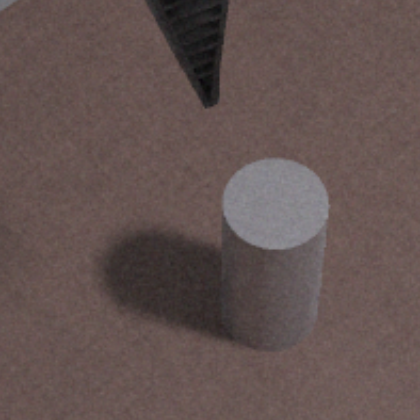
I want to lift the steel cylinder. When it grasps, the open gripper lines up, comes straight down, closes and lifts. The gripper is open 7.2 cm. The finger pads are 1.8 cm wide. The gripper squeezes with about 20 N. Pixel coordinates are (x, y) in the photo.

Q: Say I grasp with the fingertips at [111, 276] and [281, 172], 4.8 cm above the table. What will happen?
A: A finger catches its edge, and pushes it aside.
